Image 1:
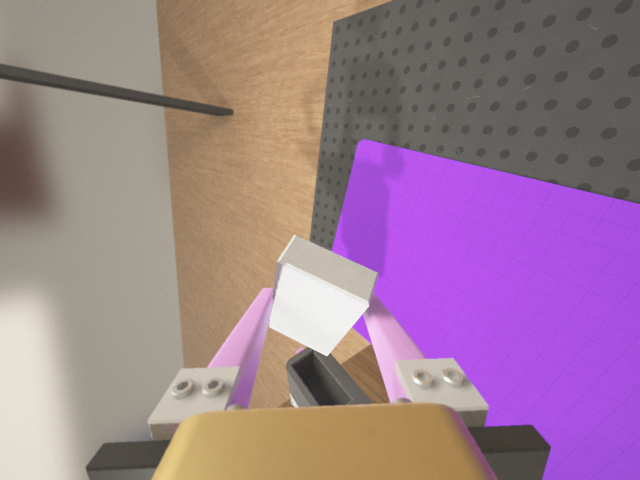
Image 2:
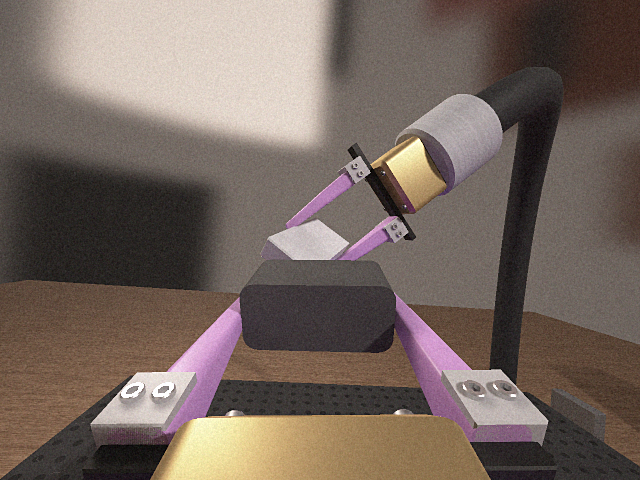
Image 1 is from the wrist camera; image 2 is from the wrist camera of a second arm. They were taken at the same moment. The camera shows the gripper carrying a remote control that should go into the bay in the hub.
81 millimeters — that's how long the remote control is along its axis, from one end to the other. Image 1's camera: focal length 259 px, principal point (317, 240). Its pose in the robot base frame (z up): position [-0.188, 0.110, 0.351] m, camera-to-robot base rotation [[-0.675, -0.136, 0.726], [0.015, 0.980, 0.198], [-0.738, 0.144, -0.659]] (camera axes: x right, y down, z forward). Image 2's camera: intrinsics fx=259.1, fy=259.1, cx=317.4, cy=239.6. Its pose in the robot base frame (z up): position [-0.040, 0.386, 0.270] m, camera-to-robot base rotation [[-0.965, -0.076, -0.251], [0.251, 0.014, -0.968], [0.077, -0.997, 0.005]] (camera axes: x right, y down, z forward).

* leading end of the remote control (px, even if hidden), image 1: (303, 330)
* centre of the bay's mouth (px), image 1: (320, 381)
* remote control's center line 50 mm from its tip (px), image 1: (316, 297)
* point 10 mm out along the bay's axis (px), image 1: (320, 373)
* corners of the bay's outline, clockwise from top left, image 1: (292, 365), (313, 351), (351, 399), (329, 417)
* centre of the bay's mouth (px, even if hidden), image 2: (307, 283)
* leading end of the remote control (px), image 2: (284, 264)
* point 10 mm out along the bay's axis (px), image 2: (308, 276)
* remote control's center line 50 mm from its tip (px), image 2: (314, 245)
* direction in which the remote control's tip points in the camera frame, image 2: [-0.42, 0.25, -0.87]
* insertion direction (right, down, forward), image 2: [-0.05, 0.25, -0.97]
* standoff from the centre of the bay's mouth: 34.3 mm
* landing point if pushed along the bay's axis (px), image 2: (274, 284)
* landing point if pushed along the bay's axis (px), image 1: (305, 360)
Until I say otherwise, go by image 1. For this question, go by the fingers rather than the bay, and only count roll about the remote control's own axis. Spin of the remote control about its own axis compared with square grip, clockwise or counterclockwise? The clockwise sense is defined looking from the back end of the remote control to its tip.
clockwise
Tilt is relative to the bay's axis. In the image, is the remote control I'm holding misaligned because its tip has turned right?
No
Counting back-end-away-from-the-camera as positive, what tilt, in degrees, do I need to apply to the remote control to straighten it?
20 degrees
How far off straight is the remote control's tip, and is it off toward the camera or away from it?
20°, away from the camera
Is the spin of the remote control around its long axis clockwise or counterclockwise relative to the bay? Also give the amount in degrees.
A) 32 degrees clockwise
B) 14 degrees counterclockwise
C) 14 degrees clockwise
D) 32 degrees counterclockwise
D
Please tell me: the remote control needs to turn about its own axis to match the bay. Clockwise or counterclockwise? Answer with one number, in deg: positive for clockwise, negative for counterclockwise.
32
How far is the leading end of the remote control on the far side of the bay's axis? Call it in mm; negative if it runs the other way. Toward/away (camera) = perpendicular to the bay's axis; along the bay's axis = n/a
16.5
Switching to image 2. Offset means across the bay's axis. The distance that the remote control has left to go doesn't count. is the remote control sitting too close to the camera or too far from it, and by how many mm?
too far from the camera, 7.1 mm
